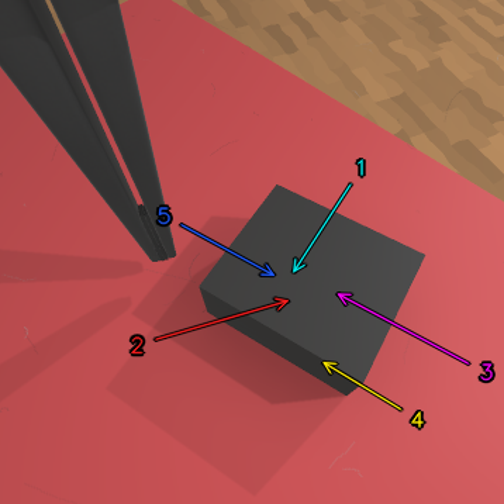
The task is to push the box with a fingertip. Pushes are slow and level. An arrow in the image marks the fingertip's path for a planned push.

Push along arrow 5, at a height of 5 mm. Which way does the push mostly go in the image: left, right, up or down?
right

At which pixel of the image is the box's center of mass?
[310, 285]

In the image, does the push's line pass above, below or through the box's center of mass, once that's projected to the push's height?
Through it

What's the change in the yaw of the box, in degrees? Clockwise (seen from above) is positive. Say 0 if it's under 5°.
0
